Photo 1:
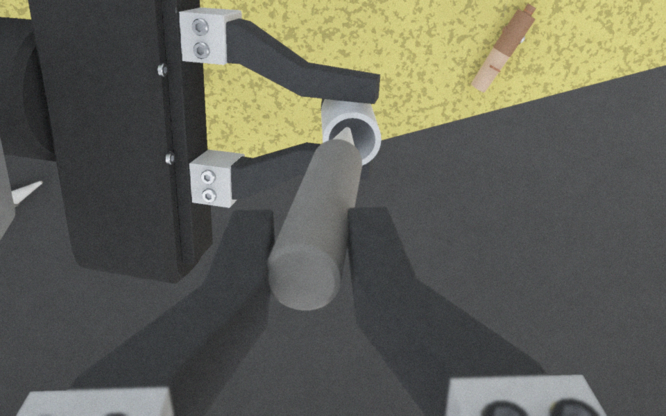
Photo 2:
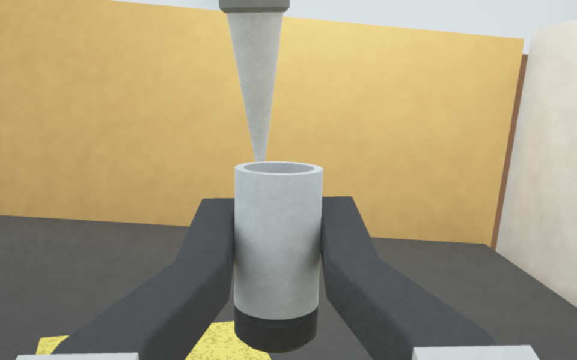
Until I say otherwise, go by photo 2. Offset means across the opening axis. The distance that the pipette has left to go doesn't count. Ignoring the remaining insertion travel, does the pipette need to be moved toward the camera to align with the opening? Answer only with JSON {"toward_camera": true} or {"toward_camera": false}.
{"toward_camera": false}

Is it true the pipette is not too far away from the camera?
Yes

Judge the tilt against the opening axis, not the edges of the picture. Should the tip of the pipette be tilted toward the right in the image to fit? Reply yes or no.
no

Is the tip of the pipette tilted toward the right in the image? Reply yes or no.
yes

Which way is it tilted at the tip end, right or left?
right

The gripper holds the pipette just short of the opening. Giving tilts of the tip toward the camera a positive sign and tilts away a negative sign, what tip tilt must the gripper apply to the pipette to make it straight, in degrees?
+9°

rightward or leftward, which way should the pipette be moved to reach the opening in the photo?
rightward

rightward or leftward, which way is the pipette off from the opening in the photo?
leftward

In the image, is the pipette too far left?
Yes
